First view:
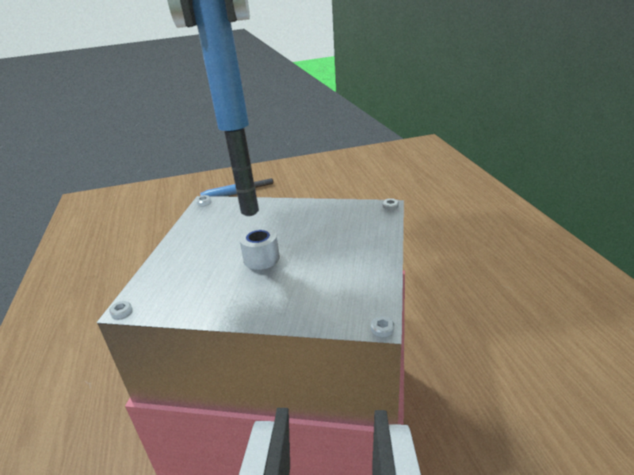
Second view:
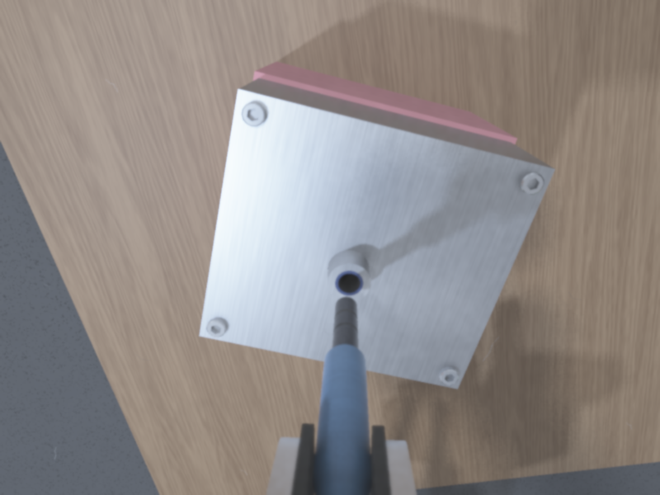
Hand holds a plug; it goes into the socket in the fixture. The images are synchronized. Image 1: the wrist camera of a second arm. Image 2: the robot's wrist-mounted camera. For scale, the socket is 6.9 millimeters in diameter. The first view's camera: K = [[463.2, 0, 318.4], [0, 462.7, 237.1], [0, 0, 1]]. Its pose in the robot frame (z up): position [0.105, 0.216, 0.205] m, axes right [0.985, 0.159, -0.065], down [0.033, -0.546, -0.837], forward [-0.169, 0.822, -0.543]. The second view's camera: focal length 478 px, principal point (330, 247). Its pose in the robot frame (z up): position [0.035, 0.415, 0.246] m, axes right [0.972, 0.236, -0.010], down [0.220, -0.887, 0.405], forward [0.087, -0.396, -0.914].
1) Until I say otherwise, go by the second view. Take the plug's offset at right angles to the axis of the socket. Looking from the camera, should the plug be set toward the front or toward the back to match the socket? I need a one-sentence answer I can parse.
It should be set toward the front.
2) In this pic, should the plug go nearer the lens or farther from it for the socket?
Nearer
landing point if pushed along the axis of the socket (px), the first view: (254, 239)
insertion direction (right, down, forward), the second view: [0.01, -0.40, 0.91]
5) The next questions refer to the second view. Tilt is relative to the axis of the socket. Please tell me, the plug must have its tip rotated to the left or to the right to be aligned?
To the left.
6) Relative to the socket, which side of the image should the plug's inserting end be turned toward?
Left
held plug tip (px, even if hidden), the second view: (346, 305)
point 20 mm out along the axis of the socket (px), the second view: (351, 318)
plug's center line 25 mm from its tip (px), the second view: (345, 351)
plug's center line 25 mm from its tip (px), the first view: (236, 142)
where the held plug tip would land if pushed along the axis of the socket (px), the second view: (345, 287)
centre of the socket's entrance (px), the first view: (257, 236)
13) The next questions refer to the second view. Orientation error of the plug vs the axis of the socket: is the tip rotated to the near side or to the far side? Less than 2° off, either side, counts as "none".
far side
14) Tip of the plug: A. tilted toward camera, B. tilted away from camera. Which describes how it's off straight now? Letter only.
B
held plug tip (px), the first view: (250, 213)
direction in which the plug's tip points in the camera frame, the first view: [0.10, 0.88, 0.47]
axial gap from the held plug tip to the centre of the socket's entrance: 10.4 mm
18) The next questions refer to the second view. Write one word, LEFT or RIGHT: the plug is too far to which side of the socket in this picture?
LEFT
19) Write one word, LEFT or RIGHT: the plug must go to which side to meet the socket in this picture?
RIGHT
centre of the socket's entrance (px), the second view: (349, 283)
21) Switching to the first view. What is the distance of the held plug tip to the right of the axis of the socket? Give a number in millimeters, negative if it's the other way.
-1.3
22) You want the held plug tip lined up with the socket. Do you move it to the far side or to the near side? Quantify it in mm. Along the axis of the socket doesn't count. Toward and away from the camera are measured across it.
1.5 mm to the far side
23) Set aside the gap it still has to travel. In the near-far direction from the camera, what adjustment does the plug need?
Move it farther from the camera.
